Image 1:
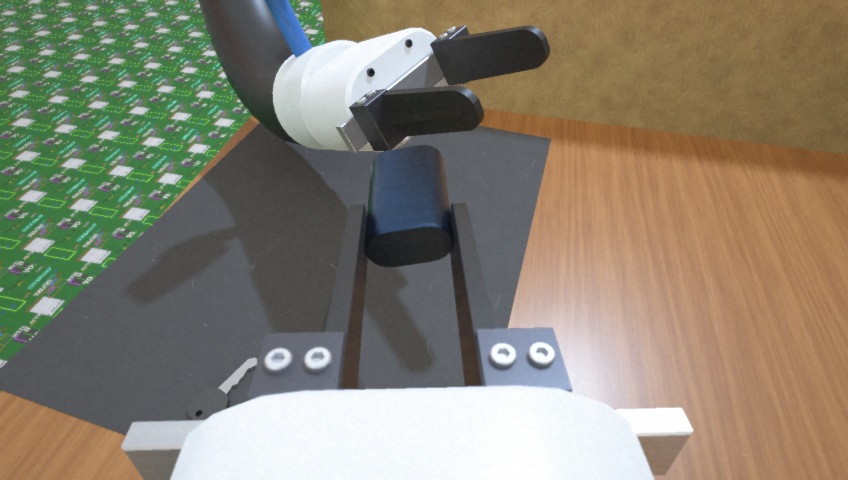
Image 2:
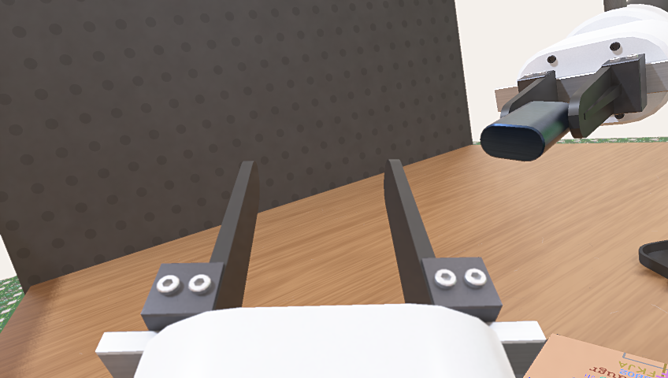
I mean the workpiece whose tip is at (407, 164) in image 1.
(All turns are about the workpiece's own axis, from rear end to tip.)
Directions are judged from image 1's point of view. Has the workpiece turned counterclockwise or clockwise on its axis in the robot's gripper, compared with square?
Counterclockwise

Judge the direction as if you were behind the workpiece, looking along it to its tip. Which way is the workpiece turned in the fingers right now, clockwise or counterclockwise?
Counterclockwise

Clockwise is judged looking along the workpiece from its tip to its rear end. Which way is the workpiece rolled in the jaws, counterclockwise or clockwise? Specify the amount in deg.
10° clockwise

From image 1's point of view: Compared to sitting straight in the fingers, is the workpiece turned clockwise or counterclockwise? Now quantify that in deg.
10° counterclockwise

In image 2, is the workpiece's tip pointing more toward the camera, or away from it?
Toward
